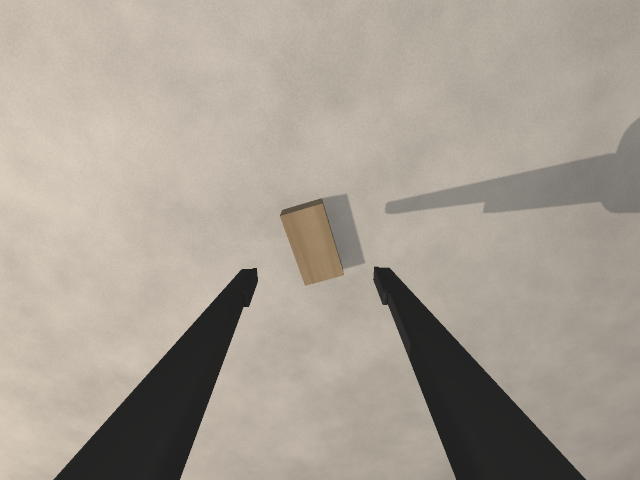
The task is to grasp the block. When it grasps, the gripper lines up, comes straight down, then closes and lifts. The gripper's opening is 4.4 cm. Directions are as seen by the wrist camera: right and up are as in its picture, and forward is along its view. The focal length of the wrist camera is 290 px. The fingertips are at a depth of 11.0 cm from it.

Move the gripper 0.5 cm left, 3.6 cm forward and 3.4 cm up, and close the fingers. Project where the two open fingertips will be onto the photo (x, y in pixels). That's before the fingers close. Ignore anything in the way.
(263, 199) and (350, 198)

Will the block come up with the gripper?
No.

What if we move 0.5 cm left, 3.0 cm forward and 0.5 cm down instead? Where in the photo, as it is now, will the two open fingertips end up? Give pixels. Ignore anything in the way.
(260, 277) and (352, 276)
